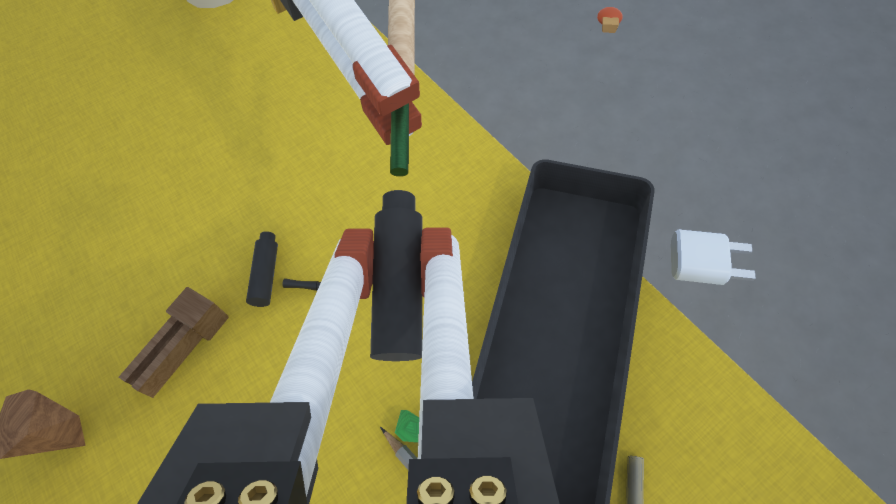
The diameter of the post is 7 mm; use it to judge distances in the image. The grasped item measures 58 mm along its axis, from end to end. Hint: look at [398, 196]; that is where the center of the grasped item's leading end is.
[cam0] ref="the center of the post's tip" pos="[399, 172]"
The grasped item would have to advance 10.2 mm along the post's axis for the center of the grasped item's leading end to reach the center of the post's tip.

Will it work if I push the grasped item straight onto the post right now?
Yes. It's lined up and straight, so slide it straight on.
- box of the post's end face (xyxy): [389, 167, 408, 176]
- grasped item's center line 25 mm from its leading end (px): [397, 261]
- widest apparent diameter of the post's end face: 19 px
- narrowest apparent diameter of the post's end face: 9 px
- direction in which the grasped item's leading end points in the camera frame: [-0.02, -0.94, 0.34]
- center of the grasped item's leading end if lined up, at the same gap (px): [398, 196]
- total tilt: 0°
